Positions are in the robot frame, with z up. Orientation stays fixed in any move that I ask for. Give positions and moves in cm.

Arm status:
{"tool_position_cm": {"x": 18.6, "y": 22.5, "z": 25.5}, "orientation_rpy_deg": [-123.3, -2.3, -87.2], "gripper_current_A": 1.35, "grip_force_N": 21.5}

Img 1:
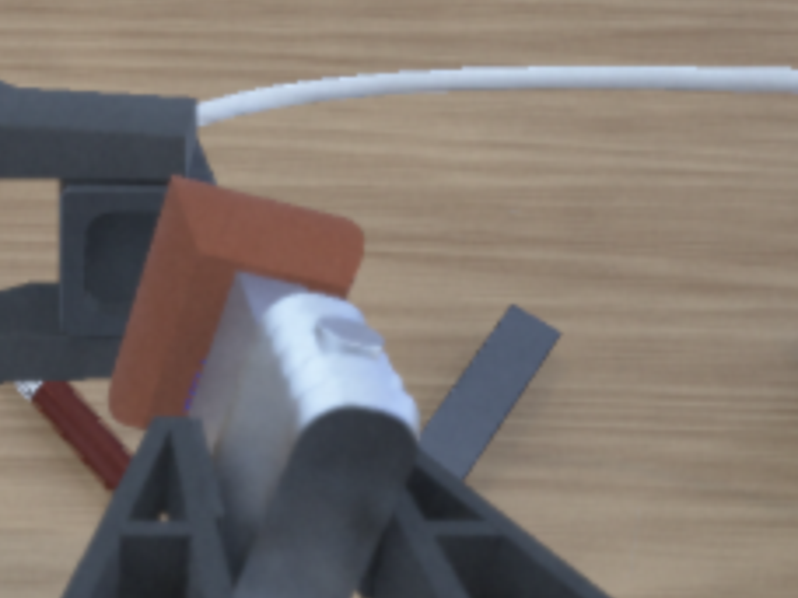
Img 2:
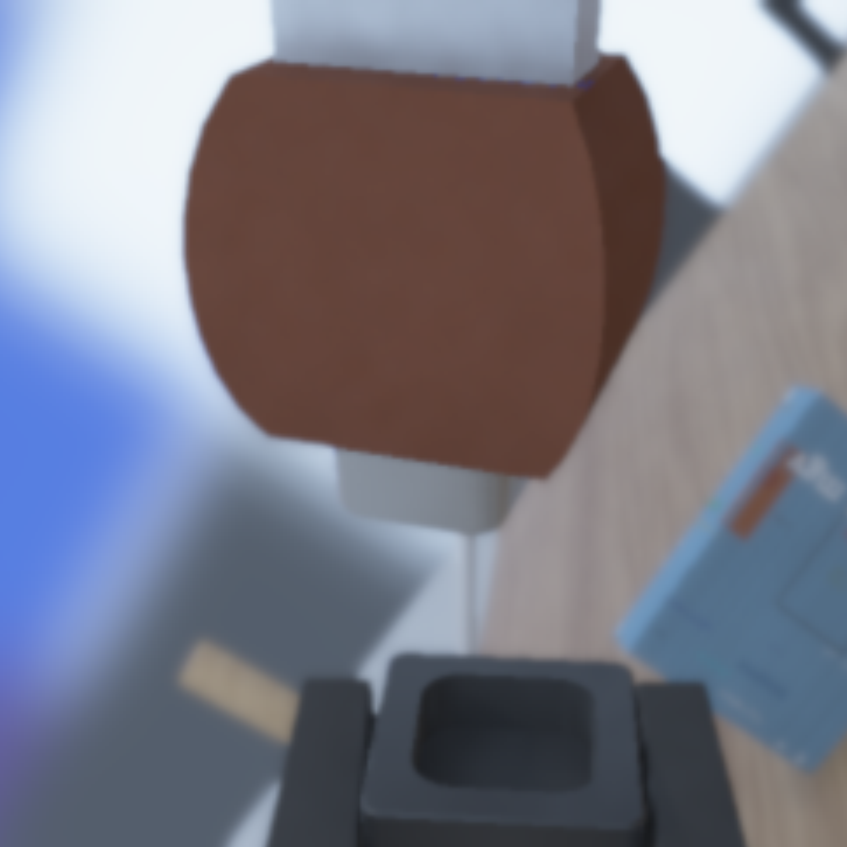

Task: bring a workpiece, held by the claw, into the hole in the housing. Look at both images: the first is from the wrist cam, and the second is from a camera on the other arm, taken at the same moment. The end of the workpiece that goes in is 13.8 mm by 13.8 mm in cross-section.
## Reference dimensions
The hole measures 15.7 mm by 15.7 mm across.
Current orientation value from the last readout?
[-123.3, -2.3, -87.2]
